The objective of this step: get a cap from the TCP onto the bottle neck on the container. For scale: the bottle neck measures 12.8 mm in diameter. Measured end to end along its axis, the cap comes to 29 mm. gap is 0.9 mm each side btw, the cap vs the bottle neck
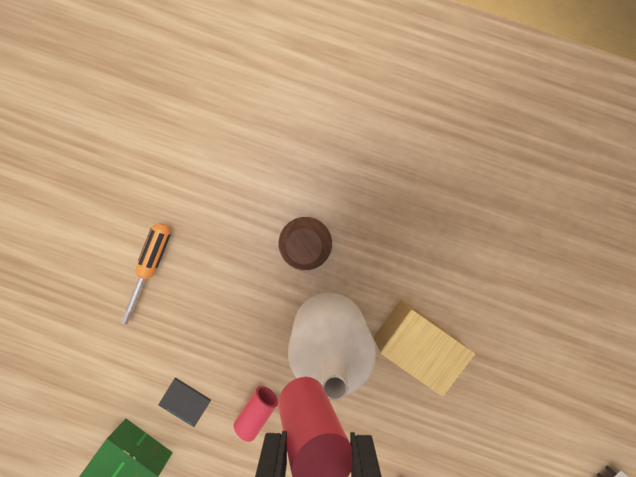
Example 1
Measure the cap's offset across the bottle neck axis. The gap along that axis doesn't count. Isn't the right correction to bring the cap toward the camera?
No
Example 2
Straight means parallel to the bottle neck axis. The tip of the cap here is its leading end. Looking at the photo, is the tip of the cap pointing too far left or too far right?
It's pointing too far left.
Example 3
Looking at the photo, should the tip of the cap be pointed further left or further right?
It should be pointed further right.
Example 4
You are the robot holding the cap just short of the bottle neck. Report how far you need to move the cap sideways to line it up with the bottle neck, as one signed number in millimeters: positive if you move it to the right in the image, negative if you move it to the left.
+14 mm
